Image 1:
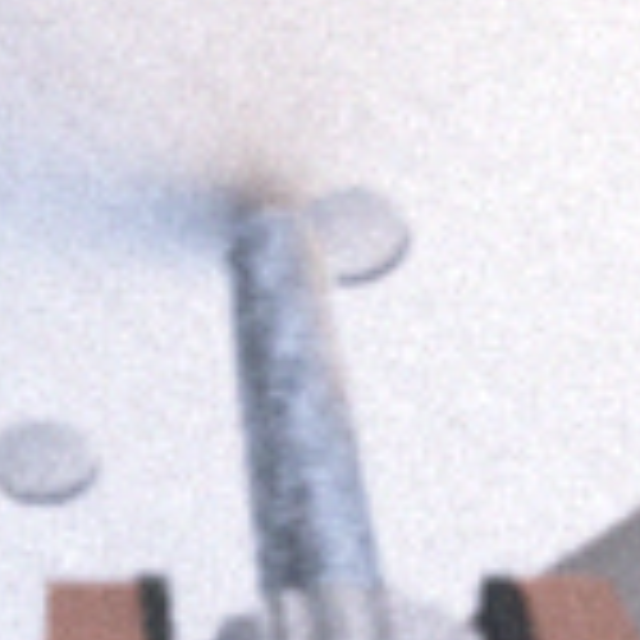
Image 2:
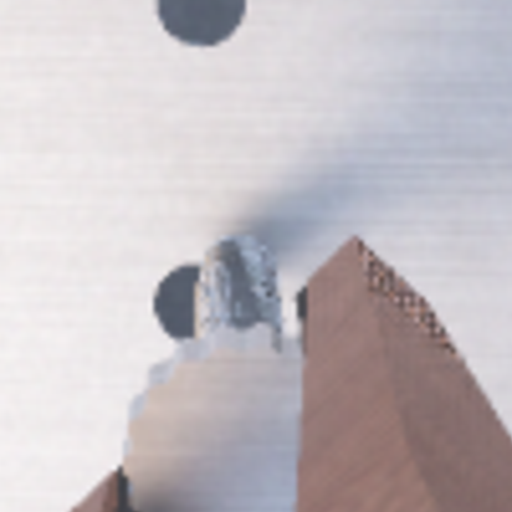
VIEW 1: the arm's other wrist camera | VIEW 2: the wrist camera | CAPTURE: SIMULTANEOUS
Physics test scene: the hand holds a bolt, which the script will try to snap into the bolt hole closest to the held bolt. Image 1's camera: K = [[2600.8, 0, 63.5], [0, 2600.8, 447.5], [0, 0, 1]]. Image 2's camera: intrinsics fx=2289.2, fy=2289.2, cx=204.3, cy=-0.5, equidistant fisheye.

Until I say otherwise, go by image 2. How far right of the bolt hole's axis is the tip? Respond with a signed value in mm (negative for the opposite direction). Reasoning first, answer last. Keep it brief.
Tip at [237, 270], bolt hole at [197, 304]
Gap along the axis ≈ 2.2 mm
Pushed straight in, it lands at [238, 264]
Its miss has a component of 36.6 px right
Scale that way ≈ 9.87 px/mm
Offset = 36.6 / 9.87 = 3.7 mm
=> 3.7
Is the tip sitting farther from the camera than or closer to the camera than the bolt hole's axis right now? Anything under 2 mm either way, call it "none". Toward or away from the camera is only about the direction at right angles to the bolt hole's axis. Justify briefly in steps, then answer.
Image 2: tip at [237, 270], bolt hole at [197, 304]
Image 1: tip at [275, 253], bolt hole at [351, 237]
Let g be the gap along the axis, d the offset away from image 2's camera, and s the offset to the right in image 2
s ≈ 3.7 mm
In image 2 it looks -3.9 mm out along the axis: 0.29 g + 0.96 d - 0.03 s = -3.9
In image 1 it looks -0.1 mm out along the axis: 0.55 g - 0.33 d - 0.76 s = -0.1
Solving: g = 2.2 mm, d = -4.6 mm
=> closer
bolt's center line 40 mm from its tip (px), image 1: [321, 599]
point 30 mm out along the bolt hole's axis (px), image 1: [405, 485]
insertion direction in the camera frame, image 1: [-0.03, -0.61, 0.79]
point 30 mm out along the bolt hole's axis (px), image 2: [186, 401]
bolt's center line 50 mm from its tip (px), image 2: [245, 438]
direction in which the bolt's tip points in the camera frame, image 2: [0.00, -0.15, 0.99]
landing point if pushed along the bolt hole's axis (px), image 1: [272, 237]
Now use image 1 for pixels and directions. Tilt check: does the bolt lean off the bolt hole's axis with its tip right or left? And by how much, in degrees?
right, 1°
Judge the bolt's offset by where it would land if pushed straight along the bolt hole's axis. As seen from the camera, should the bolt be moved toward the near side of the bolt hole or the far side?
far
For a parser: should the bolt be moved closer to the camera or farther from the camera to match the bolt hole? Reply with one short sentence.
It should be moved farther from the camera.
